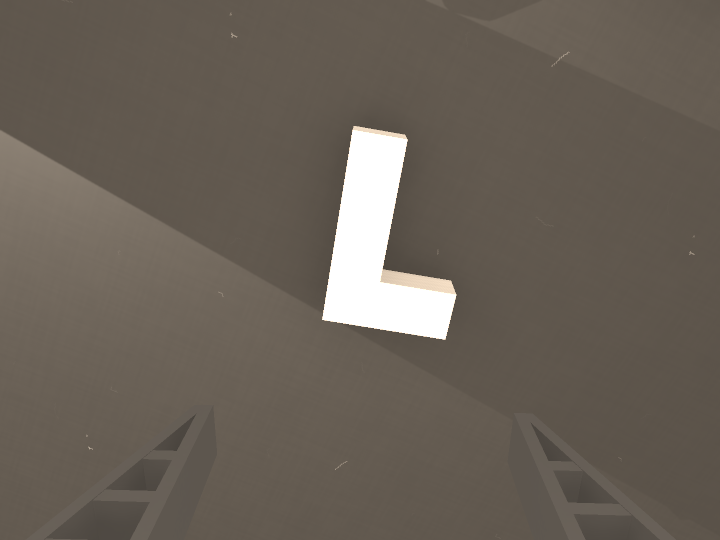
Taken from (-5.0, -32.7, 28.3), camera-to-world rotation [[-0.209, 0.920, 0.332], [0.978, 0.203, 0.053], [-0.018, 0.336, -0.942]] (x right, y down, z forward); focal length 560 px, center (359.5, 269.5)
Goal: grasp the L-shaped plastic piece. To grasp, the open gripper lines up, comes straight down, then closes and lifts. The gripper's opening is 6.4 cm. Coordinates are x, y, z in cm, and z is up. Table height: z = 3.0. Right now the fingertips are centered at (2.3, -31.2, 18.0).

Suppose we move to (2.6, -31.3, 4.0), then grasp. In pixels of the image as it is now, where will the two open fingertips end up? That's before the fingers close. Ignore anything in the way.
(293, 248) and (433, 251)

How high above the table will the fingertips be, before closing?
1.0 cm

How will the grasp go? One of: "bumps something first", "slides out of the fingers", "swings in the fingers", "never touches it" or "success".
success
